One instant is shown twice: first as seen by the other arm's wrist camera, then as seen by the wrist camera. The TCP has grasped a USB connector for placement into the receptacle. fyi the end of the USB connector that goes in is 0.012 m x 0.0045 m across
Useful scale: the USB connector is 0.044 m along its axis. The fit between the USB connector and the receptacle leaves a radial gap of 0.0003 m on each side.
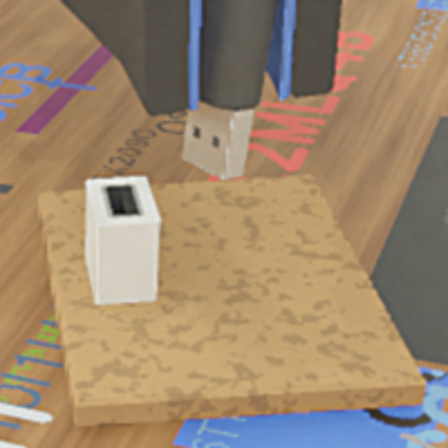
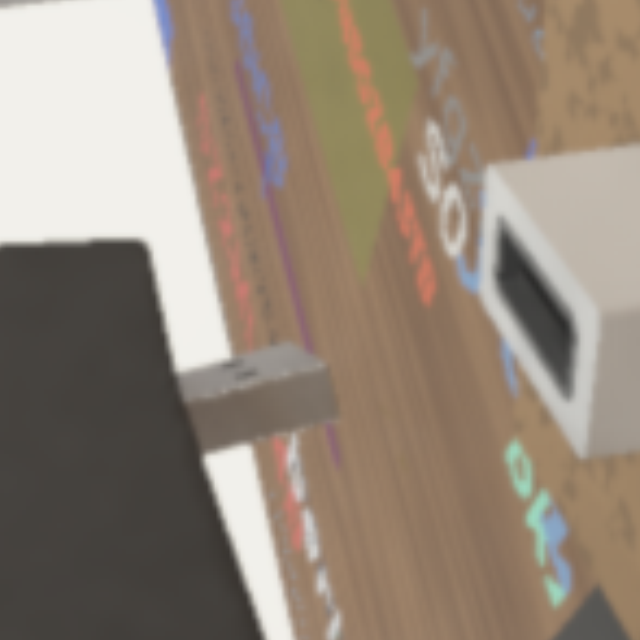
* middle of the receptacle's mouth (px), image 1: (122, 200)
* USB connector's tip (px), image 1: (211, 167)
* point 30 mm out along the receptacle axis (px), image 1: (127, 41)
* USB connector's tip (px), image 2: (316, 378)
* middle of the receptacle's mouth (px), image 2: (533, 304)
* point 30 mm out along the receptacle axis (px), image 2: (86, 364)
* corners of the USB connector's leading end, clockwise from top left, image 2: (291, 340), (329, 362), (343, 419), (304, 392)
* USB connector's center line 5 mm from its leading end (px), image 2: (255, 394)
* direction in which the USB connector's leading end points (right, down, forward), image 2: [0.97, -0.26, 0.04]
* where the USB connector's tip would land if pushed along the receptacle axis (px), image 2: (461, 358)
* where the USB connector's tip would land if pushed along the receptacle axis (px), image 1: (206, 227)

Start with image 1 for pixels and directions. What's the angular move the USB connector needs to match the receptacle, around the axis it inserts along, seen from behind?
27.3 degrees clockwise

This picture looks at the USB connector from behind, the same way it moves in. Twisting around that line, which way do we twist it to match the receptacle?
Clockwise.

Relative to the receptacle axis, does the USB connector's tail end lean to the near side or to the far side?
far side

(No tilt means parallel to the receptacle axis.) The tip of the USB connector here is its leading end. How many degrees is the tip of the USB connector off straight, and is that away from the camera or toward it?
5.8°, toward the camera

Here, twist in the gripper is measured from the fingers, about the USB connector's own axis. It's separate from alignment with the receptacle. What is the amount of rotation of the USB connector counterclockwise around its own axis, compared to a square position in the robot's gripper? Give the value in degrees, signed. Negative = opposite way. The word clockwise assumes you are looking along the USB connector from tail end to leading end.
27.9

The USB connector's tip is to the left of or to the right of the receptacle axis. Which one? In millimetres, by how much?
right, 15.8 mm

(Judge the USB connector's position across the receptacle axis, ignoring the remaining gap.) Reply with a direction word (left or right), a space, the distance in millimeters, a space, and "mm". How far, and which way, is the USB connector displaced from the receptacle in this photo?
right 15.8 mm

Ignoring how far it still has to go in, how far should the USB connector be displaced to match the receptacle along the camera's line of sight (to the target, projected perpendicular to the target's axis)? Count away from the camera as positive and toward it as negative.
+10.0 mm

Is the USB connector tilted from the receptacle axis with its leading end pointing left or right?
left

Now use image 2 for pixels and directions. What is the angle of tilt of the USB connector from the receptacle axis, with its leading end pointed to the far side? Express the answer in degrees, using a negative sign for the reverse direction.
0.5
